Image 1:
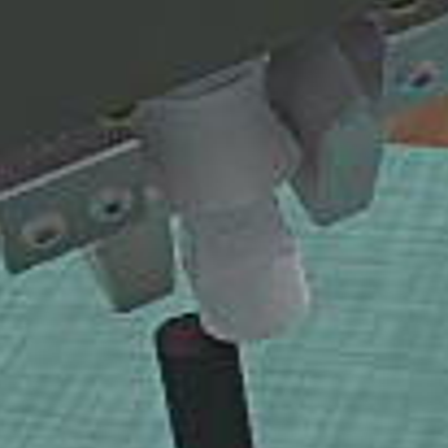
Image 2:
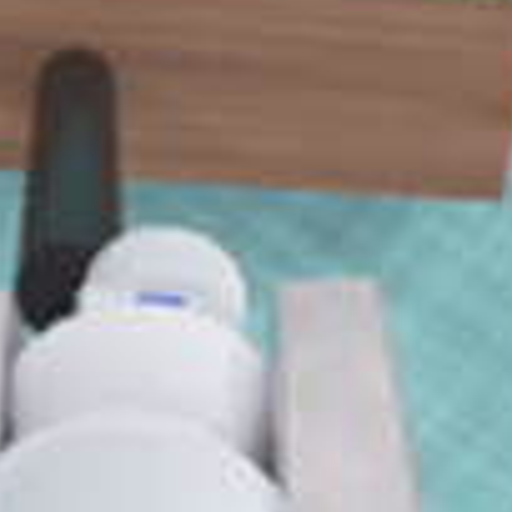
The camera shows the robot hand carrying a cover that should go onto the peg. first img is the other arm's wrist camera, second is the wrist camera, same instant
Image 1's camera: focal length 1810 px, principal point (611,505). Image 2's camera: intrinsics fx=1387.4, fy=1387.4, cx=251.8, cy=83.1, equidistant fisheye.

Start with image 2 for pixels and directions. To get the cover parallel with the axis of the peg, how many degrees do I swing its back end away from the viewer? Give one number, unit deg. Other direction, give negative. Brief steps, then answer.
If it were straight, the cover would be seen about 27° from end-on
It's seen about 28° from end-on
Its back end leans 28 - 27 = 1° away from the viewer, so its leading end points toward the viewer
So: -1
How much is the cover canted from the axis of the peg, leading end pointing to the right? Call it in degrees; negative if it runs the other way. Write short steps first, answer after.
Leading end at (164,298)
30 mm back along its center line: (139,477)
If it were straight, that would be at (185,475)
The difference has a component of 46.2 px to the left
At about 13.06 px/mm, that's 46.2 / 13.06 = 3.5 mm
Its back end leans asin(3.5 / 30) = 7° that way, so its leading end points to the right
So: +7
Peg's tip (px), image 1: (194,333)
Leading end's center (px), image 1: (255,310)
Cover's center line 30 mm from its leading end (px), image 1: (201,123)
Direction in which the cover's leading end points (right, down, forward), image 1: [0.10, 0.73, 0.68]
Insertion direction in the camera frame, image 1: [0.00, 0.77, 0.63]
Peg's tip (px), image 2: (70,294)
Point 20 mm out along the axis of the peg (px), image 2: (68,403)
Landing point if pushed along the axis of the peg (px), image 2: (164,293)
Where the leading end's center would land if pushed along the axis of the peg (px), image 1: (256,316)
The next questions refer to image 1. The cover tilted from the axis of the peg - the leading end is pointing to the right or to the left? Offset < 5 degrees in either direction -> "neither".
Right
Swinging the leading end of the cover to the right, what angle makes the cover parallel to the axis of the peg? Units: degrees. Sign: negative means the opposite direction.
-6
